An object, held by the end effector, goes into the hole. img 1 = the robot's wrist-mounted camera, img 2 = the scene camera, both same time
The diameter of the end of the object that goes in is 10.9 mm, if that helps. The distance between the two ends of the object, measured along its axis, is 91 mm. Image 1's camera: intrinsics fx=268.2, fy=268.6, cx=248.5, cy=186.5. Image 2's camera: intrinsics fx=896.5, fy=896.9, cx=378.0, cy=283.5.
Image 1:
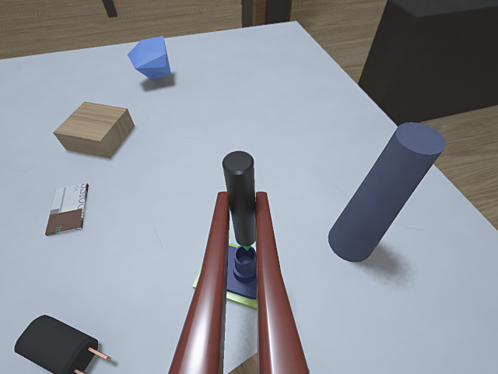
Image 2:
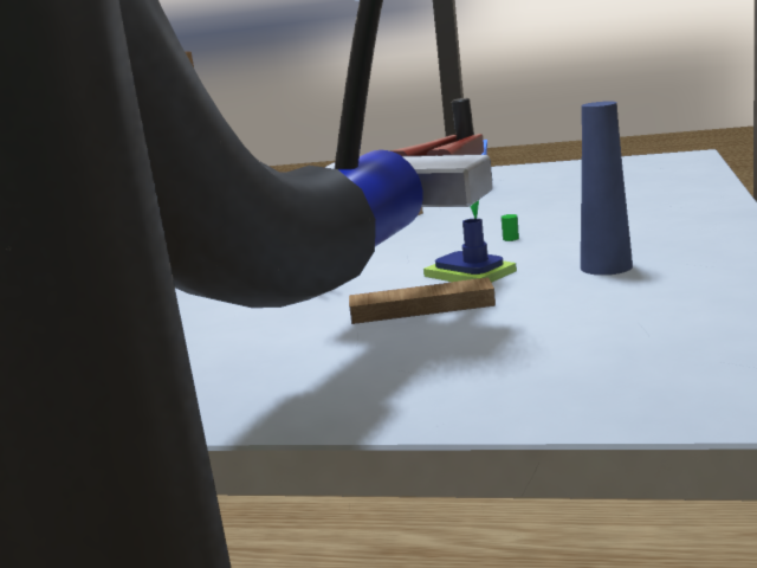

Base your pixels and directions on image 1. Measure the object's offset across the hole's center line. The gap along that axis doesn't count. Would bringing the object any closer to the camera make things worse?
No
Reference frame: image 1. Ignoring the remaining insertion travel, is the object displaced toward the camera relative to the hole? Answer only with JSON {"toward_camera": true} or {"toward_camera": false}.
{"toward_camera": false}
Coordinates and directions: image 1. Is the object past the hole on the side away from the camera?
Yes
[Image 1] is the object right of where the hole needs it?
yes
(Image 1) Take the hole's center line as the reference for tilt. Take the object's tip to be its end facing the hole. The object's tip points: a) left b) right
b
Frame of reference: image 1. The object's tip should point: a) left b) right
a
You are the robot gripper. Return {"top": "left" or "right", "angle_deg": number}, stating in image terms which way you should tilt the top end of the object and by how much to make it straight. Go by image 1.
{"top": "right", "angle_deg": 2.2}
